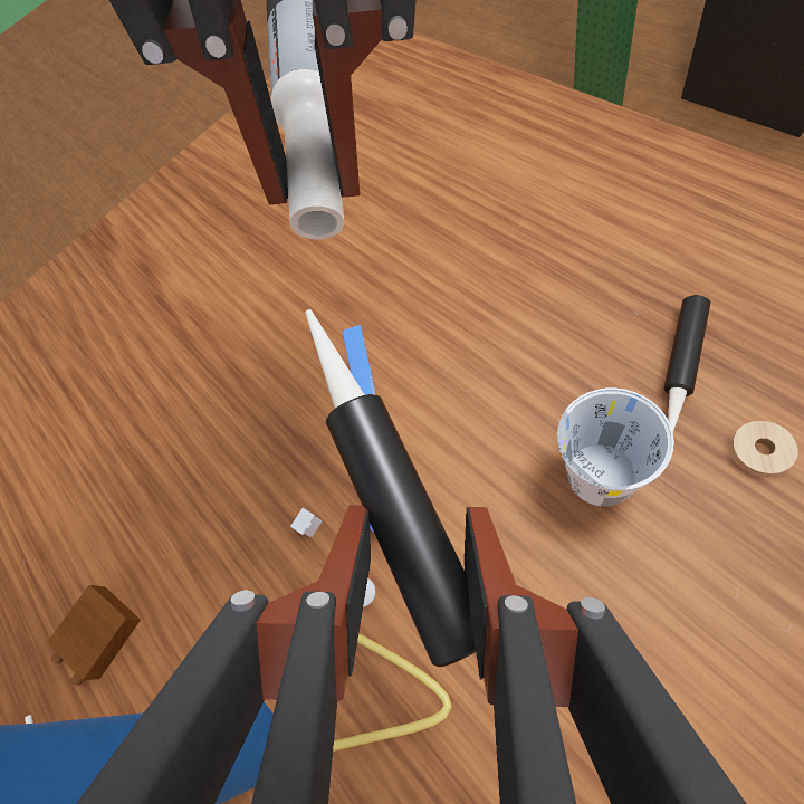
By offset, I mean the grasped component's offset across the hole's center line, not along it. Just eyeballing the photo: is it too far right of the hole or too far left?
It's too far left.
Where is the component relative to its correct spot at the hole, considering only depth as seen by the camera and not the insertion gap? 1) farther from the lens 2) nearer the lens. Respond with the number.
1
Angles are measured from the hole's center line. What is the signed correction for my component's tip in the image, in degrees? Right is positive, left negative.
18°
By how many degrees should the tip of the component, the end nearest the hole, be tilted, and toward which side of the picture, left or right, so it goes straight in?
18° to the right
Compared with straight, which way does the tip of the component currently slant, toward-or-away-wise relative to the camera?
Away from the camera
